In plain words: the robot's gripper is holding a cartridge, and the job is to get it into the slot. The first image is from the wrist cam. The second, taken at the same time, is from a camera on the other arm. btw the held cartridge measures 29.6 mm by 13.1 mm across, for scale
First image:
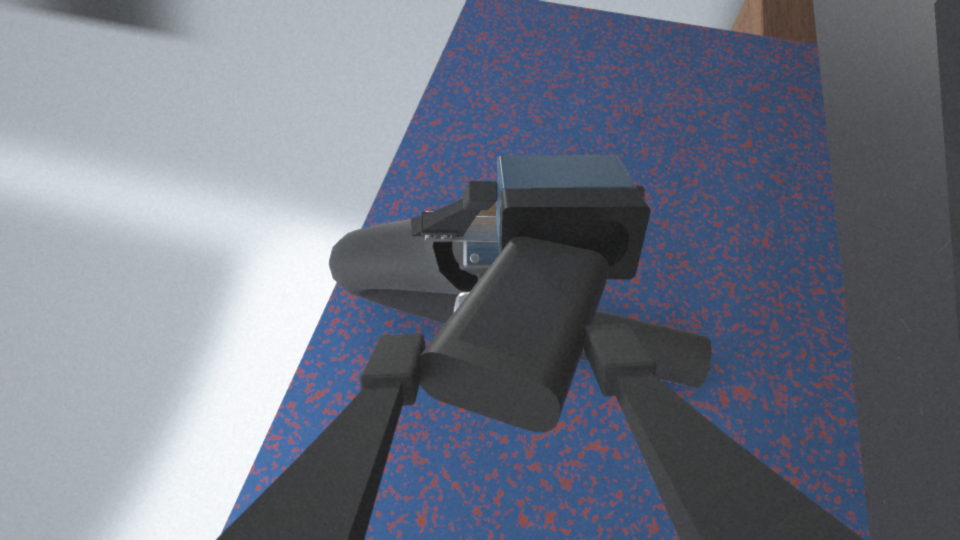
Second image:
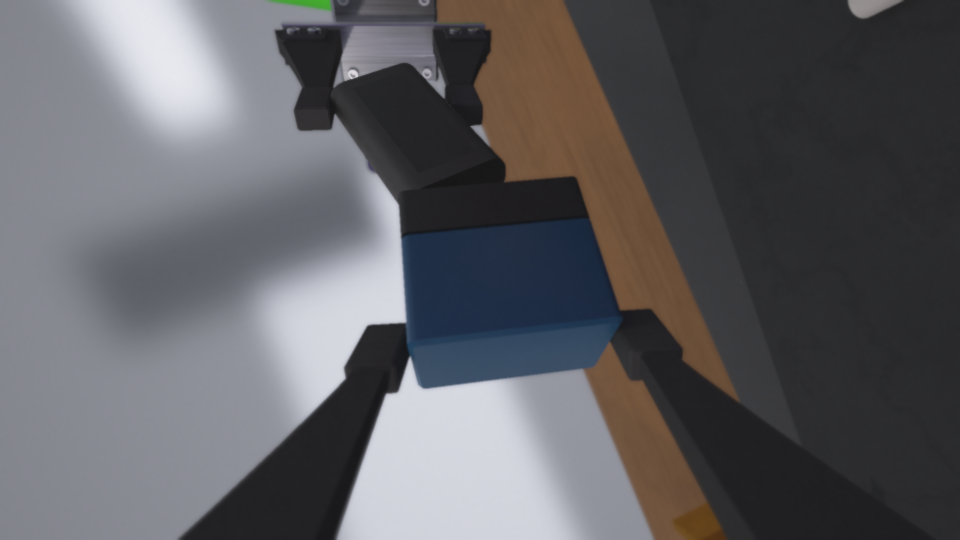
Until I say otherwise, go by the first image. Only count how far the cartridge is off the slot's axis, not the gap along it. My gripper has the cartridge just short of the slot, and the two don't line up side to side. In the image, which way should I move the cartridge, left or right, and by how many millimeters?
Right, 6 mm

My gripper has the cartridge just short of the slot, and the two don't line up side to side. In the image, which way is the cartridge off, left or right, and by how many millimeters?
Left, 6 mm

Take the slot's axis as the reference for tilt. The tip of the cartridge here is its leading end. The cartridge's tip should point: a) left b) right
a

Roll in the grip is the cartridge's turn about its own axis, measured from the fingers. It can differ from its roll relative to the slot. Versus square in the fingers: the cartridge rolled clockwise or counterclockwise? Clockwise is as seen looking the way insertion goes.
Clockwise

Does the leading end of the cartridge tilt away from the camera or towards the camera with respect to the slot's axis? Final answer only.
Away
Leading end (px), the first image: (555, 263)
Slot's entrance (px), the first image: (572, 245)
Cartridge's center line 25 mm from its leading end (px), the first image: (529, 311)
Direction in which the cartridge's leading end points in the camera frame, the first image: [0.37, -0.48, 0.80]
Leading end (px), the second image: (458, 192)
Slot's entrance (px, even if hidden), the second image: (487, 218)
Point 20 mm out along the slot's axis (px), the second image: (477, 161)
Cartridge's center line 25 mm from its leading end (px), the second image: (416, 140)
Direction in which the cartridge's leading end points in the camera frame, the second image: [0.52, 0.69, -0.51]
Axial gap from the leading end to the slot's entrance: 9 mm
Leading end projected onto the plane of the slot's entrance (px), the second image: (462, 220)
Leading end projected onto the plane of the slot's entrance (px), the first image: (551, 245)
